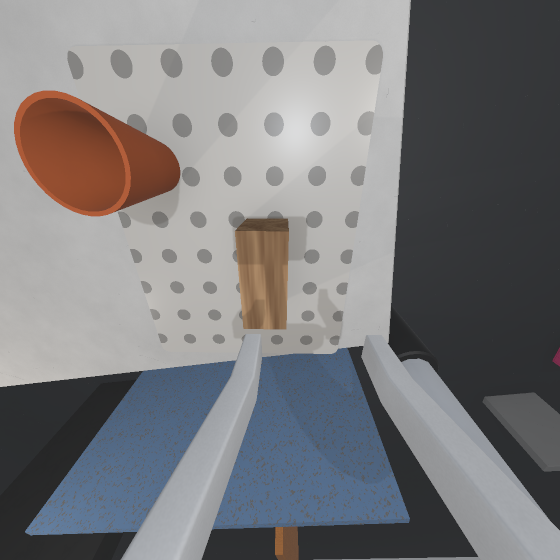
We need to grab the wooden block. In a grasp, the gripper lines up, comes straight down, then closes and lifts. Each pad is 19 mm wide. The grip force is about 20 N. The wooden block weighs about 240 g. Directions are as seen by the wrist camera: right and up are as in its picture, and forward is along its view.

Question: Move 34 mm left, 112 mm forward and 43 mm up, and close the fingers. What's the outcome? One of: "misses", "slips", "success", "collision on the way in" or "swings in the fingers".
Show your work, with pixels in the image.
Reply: Open fingertips: (240, 278) and (294, 278)
Their height above the table: 44 mm
Way in: clear.
The fingers overlap it by 24 mm from their tips.
Width at the pads: 50 mm
Once gripped, the pads press on it head-on.
Weight: about 240 g
Center of mass: (266, 272), 3 mm horizontally from the middle of where it's gripped
The pads can hold that.
Answer: success

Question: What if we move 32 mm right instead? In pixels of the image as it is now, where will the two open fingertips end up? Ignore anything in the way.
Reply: (312, 345) and (415, 346)

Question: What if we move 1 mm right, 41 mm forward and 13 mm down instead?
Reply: (267, 345) and (344, 346)

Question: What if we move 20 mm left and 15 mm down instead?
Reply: (229, 370) and (330, 371)

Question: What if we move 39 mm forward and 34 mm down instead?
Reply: (265, 371) and (343, 372)

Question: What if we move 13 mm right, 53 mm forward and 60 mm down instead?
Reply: (281, 395) and (353, 396)

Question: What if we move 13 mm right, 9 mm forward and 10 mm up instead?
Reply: (282, 327) and (377, 327)

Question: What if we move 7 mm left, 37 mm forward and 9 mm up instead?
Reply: (256, 320) and (335, 320)

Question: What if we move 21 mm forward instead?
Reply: (264, 336) and (351, 337)
